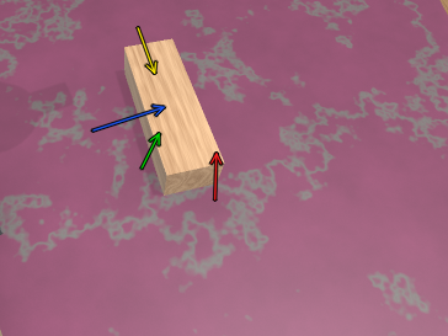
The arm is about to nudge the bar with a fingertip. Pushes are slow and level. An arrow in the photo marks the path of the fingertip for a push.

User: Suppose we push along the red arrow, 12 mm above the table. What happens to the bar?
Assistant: It slides, and turns counterclockwise by about 10° (seen from above).
